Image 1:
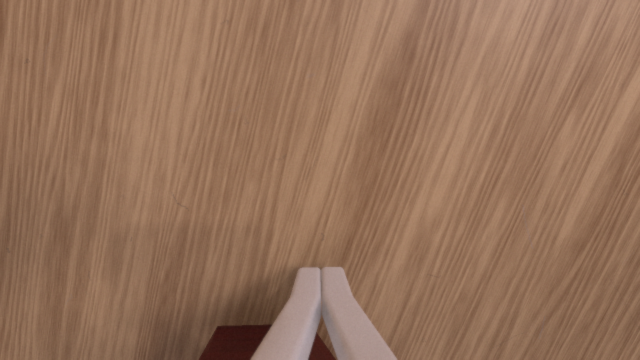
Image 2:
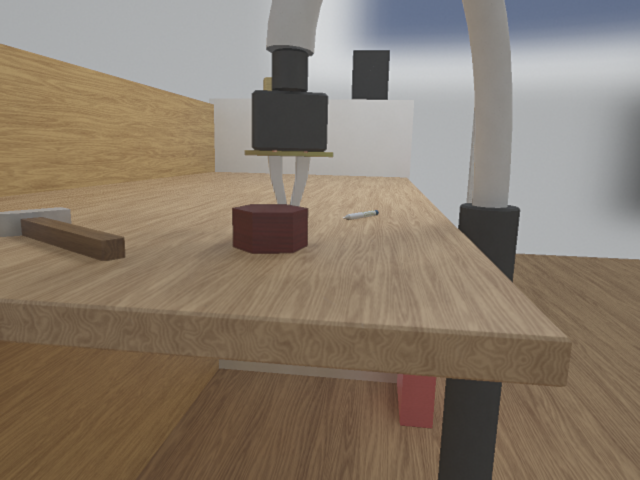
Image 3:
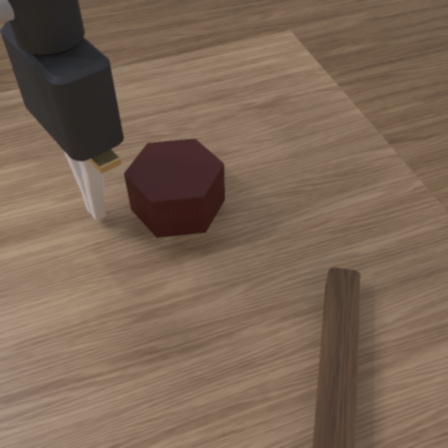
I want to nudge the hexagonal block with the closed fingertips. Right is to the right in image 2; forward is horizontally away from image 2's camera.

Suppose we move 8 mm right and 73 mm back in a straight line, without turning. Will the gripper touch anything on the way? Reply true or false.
true
